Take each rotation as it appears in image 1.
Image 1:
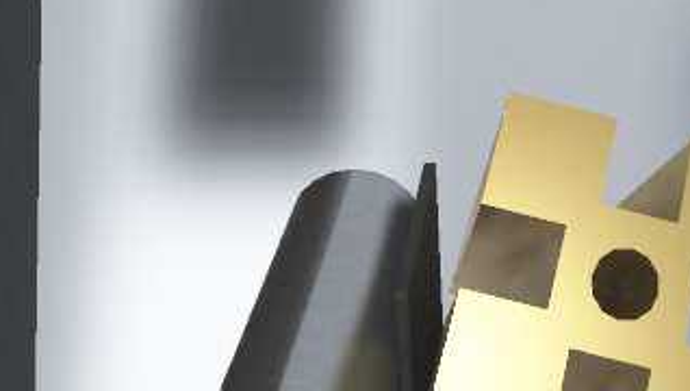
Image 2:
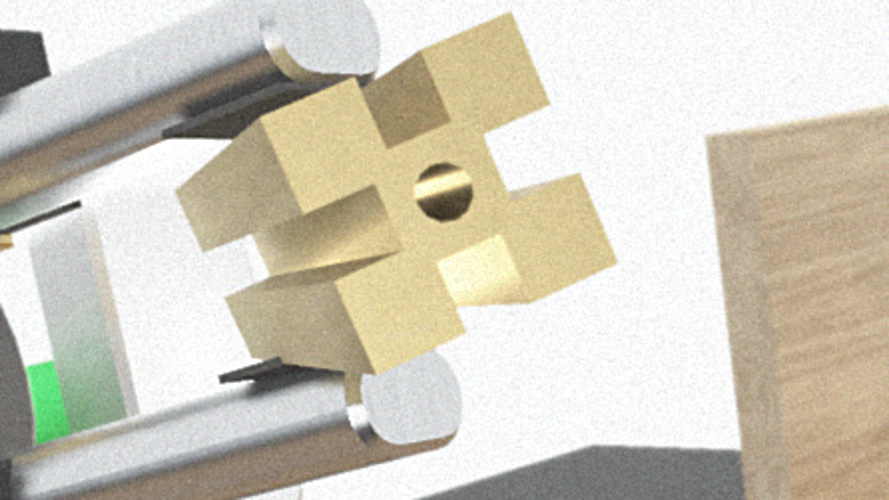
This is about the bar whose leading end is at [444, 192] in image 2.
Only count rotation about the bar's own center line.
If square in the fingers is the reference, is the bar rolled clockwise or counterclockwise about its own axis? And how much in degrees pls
Clockwise, 12.8 deg
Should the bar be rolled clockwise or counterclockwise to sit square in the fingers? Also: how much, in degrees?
Counterclockwise, 12.8 deg
